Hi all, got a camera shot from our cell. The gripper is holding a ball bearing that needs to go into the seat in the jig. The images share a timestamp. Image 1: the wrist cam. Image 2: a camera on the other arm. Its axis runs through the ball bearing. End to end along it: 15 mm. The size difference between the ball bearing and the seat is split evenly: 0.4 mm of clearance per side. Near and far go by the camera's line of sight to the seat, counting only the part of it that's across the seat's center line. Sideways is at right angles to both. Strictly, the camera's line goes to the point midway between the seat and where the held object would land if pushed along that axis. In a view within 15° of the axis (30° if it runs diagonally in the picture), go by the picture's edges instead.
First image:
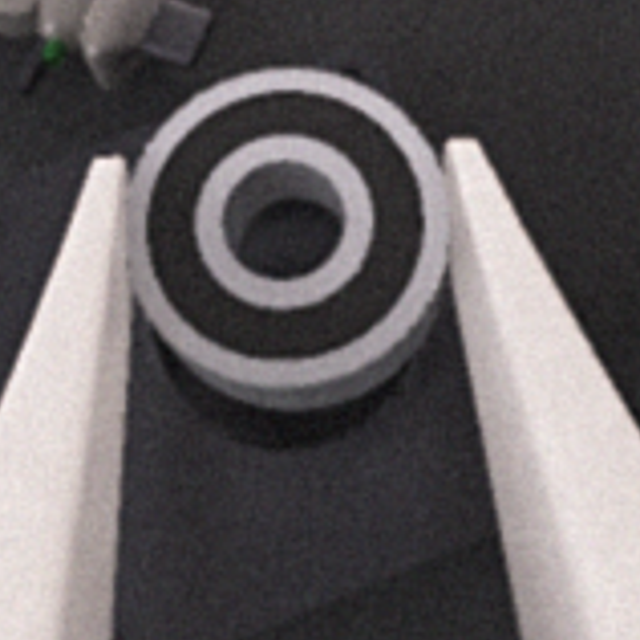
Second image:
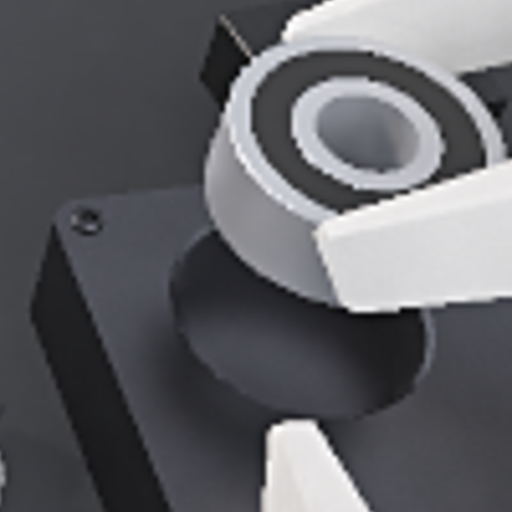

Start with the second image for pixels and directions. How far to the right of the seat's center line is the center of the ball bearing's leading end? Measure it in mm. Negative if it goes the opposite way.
-2
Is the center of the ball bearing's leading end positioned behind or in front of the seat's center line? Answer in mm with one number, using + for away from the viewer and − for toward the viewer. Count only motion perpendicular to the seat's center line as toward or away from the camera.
2
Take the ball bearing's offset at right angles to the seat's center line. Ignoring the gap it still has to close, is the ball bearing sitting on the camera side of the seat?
No
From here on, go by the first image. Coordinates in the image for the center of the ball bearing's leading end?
[294, 253]
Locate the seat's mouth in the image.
[284, 300]
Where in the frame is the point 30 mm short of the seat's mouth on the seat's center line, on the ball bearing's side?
[270, 248]
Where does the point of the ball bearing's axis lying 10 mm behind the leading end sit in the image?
[287, 231]
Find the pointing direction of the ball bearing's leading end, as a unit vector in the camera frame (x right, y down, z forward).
[0.13, 0.42, 0.90]
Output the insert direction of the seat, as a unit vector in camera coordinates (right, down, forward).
[0.09, 0.41, 0.91]
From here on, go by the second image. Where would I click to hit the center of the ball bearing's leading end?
[336, 200]
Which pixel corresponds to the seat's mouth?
[301, 308]
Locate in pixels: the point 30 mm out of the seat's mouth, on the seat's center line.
[360, 183]
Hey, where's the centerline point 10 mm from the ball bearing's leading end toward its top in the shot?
[356, 157]
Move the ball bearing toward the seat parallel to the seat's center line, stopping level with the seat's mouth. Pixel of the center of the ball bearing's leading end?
[293, 294]
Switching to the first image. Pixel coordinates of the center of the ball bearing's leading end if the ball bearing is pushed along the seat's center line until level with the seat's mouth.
[302, 292]
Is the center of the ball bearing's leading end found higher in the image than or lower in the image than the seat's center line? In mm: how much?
1 mm higher
